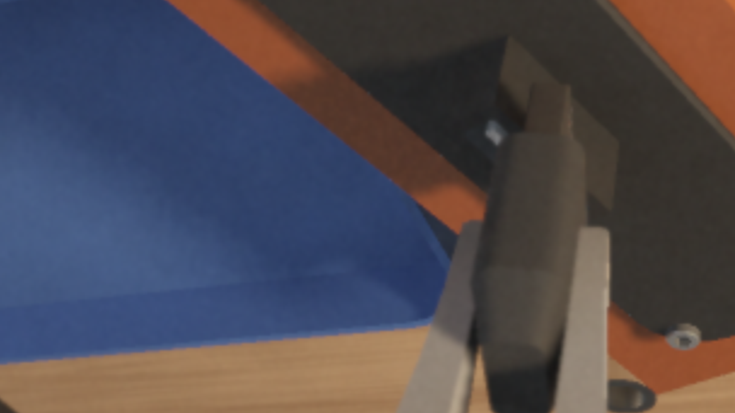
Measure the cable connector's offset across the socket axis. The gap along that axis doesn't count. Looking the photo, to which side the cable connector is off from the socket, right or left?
Right
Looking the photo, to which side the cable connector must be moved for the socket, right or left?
Left
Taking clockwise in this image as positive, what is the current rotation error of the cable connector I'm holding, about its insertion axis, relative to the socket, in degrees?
+36°
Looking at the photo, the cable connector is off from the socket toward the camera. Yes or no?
Yes
